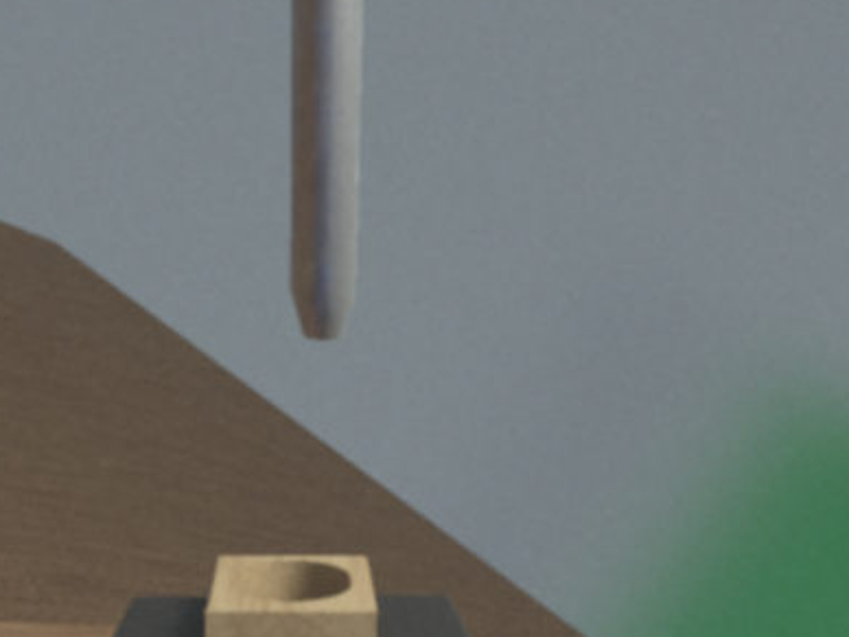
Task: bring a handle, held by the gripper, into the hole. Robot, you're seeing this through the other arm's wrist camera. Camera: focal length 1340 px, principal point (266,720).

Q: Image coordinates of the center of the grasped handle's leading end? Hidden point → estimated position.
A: (322,335)
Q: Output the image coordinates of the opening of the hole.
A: (290,580)
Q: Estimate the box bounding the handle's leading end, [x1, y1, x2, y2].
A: [303, 330, 341, 340]
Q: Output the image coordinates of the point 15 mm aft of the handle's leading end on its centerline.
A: (324,170)
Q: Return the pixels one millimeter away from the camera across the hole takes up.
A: 2.6
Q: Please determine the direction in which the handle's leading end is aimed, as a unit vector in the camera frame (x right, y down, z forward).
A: [0.00, 0.90, 0.43]
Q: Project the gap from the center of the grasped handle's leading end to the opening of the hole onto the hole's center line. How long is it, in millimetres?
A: 25.1 mm
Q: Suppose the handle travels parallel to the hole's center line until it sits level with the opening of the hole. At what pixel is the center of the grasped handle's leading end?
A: (319,581)
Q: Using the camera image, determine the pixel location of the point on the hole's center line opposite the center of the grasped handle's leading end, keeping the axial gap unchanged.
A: (291,334)
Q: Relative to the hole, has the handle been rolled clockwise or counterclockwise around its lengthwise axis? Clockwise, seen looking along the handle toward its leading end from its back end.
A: Counterclockwise
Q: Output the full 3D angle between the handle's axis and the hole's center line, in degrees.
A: 4
